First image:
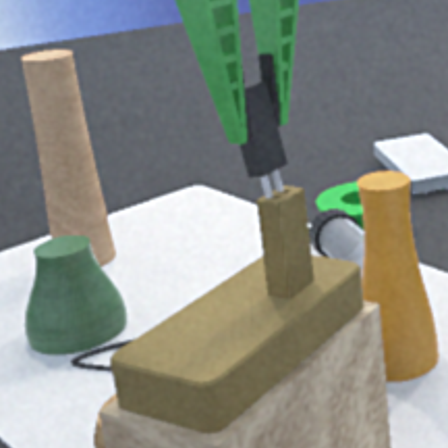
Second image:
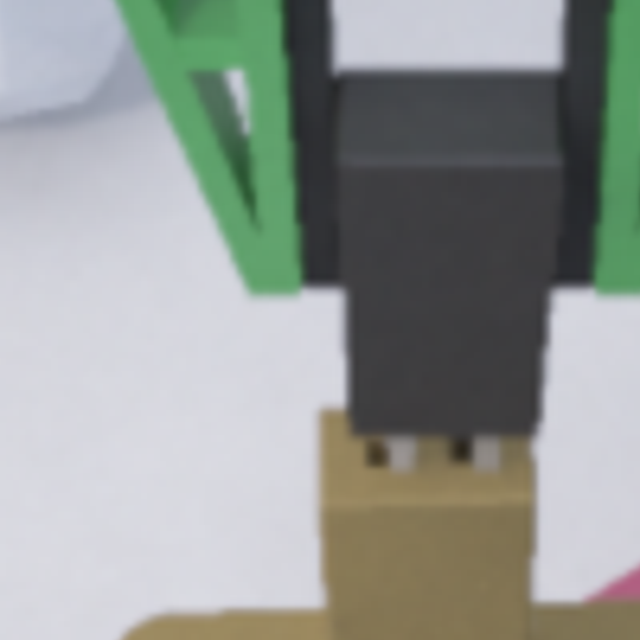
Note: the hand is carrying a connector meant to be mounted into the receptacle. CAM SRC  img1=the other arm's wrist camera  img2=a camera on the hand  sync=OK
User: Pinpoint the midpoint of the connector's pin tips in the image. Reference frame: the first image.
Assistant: x=274, y=193

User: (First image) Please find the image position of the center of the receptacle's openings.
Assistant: x=280, y=194

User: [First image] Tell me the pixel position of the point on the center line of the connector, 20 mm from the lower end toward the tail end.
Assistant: x=257, y=129

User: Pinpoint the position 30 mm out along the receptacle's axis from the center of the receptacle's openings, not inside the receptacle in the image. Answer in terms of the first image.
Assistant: x=268, y=96

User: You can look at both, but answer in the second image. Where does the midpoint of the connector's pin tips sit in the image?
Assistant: x=443, y=459

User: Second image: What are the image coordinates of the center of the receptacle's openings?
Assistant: x=425, y=449

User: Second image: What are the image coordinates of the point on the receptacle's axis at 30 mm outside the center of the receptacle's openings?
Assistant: x=421, y=64

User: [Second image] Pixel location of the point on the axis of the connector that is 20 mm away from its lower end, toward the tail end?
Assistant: x=447, y=268

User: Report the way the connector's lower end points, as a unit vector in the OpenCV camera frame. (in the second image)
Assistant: [-0.01, 0.47, 0.88]

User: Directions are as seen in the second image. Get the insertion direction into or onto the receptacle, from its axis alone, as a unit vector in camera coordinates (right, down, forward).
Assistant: [0.00, 0.62, 0.78]

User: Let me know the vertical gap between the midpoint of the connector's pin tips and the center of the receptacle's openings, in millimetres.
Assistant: 0.3

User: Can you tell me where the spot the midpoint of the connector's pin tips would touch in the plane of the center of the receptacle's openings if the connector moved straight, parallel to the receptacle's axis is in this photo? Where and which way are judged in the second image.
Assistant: x=443, y=463

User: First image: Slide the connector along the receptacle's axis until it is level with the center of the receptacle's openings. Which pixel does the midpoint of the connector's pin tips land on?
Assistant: x=275, y=194

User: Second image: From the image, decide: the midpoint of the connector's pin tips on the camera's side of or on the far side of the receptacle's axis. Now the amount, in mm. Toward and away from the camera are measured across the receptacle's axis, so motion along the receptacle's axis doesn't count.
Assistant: 1.1 mm to the camera's side

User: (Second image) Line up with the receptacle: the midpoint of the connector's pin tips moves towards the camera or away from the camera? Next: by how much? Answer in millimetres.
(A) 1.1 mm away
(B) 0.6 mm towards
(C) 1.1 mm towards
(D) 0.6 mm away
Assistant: A

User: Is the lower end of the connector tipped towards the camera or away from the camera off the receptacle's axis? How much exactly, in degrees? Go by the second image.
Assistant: 10 deg away

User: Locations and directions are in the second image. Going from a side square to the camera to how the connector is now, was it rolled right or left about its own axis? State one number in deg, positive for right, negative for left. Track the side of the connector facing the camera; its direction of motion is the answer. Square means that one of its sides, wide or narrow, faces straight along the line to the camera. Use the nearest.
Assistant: +1
